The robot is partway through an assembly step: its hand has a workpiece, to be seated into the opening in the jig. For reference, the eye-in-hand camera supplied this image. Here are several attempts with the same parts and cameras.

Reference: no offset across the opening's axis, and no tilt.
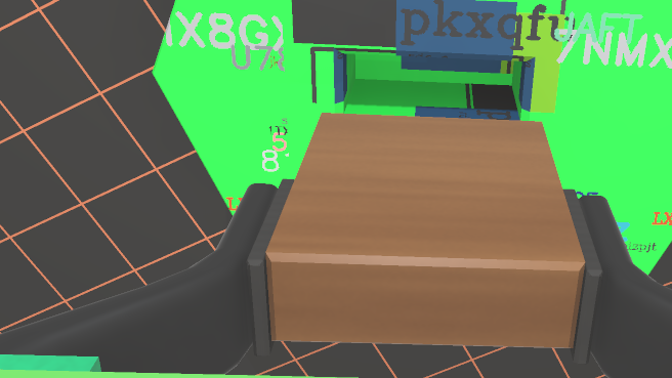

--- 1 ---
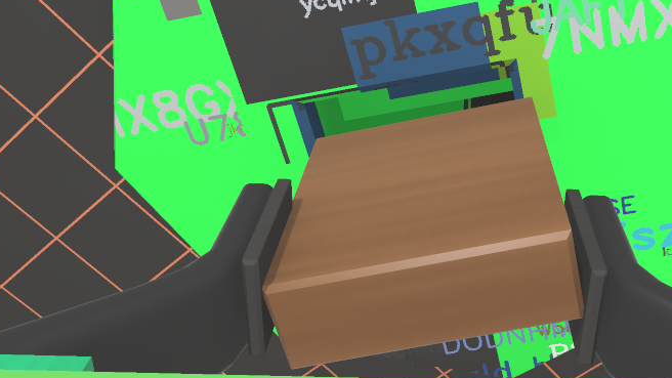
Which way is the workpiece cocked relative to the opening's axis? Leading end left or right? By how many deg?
3 deg left
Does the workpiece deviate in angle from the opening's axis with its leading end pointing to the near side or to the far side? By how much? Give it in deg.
1 deg to the far side
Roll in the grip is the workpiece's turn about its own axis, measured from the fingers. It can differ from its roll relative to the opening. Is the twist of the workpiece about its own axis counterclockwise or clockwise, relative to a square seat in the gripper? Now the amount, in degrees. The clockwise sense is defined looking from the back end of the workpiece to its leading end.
14 deg counterclockwise
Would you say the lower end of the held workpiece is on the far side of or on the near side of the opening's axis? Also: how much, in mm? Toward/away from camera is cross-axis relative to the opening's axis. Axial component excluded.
1 mm to the far side
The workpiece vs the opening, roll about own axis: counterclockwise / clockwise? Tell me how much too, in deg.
0 deg
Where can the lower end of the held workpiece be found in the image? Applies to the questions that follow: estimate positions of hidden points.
(431, 149)
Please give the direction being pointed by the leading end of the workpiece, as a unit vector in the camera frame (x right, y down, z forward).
[-0.03, -0.41, 0.91]

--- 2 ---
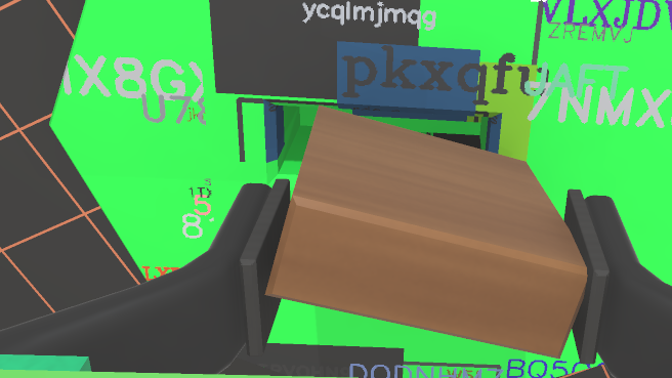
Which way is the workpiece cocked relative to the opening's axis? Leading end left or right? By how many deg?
4 deg left
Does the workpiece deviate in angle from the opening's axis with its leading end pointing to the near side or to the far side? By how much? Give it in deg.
9 deg to the far side
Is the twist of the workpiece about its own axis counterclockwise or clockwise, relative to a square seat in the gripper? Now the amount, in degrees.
15 deg clockwise
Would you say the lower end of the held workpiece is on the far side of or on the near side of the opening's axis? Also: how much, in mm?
1 mm to the far side
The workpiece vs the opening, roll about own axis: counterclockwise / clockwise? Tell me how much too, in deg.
14 deg clockwise
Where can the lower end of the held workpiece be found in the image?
(414, 166)
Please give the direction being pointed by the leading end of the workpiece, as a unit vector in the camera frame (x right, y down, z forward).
[-0.12, -0.28, 0.95]

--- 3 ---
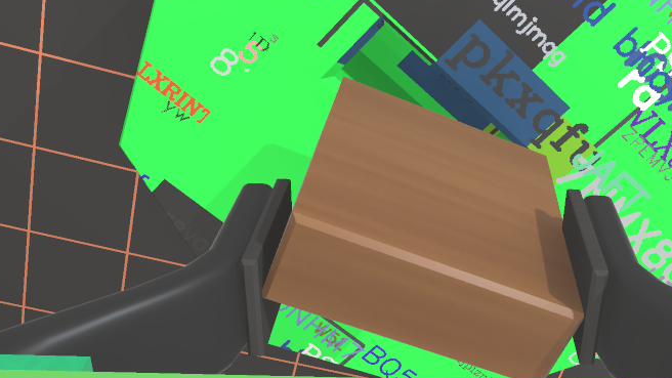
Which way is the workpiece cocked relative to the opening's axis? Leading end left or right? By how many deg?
0 deg
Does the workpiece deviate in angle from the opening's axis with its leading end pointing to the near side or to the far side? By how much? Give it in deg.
1 deg to the near side
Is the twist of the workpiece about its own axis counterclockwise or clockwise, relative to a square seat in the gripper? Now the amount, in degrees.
21 deg clockwise
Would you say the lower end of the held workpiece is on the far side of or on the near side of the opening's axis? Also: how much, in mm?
0 mm
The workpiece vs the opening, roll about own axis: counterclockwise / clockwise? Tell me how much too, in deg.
21 deg counterclockwise
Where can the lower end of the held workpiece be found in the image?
(433, 146)
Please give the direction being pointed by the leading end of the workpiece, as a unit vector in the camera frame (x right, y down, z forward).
[-0.02, -0.43, 0.90]

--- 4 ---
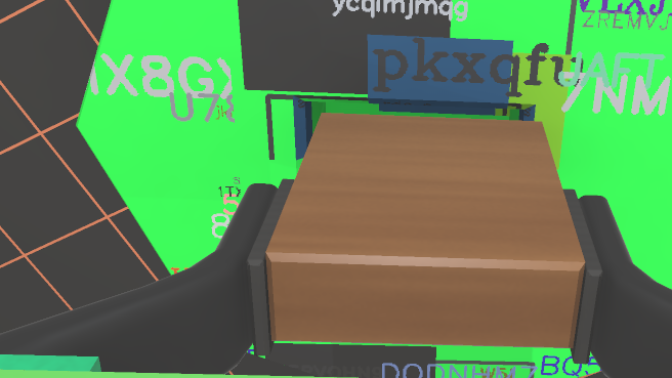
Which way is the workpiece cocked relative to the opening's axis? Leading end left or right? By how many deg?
0 deg
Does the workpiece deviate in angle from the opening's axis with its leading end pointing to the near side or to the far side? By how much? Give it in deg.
0 deg
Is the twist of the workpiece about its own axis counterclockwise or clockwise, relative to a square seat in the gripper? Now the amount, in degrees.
0 deg
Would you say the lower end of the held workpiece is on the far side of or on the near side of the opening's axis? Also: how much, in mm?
0 mm
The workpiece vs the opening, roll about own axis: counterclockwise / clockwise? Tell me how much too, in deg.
0 deg
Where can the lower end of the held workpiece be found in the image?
(431, 149)
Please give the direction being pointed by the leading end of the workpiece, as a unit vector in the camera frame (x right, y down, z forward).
[-0.03, -0.41, 0.91]

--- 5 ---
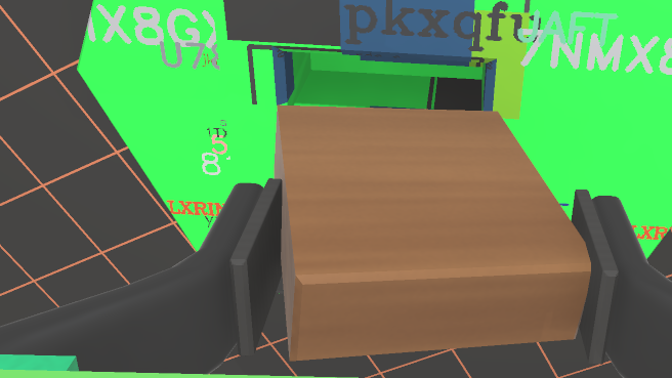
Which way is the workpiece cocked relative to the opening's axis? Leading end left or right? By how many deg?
16 deg left
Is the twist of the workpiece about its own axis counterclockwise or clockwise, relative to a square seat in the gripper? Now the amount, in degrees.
6 deg clockwise
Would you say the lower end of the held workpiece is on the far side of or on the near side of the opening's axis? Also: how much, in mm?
1 mm to the far side
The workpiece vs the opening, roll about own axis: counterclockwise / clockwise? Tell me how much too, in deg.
6 deg clockwise
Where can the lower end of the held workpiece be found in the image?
(387, 139)
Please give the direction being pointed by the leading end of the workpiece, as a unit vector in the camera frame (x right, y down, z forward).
[-0.26, -0.48, 0.84]

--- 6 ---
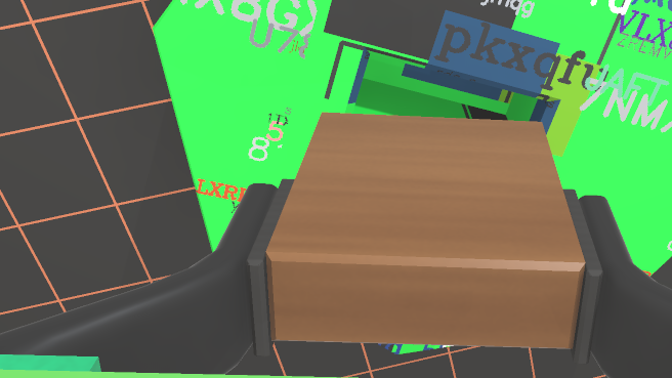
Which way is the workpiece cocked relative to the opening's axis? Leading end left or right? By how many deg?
6 deg right
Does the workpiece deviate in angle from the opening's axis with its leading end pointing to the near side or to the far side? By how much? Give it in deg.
3 deg to the far side
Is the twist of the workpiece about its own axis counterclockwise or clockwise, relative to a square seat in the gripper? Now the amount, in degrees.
0 deg
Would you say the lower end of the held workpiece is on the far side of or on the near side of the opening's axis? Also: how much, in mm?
4 mm to the near side
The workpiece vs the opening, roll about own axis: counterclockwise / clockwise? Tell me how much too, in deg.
15 deg counterclockwise
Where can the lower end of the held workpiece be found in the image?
(431, 149)
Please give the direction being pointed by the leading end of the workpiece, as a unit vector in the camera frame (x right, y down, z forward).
[-0.03, -0.41, 0.91]

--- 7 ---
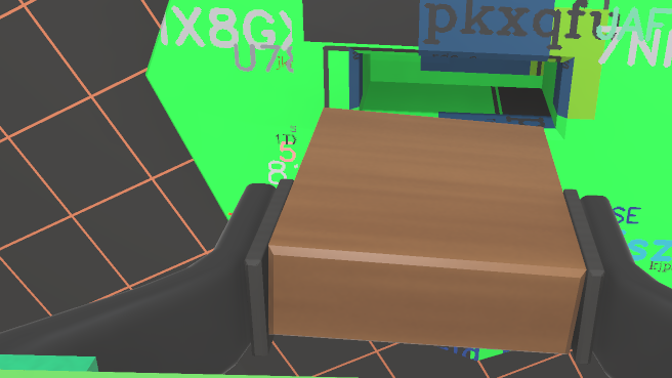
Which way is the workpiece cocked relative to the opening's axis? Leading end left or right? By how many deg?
0 deg
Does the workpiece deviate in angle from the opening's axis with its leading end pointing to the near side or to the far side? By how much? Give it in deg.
0 deg
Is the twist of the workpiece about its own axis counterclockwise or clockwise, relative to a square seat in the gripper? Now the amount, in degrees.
3 deg clockwise
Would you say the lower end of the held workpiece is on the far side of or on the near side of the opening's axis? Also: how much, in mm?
5 mm to the far side
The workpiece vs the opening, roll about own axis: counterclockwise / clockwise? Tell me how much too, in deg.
3 deg clockwise
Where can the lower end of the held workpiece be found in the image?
(431, 149)
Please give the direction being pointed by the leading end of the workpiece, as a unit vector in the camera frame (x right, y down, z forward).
[-0.03, -0.41, 0.91]
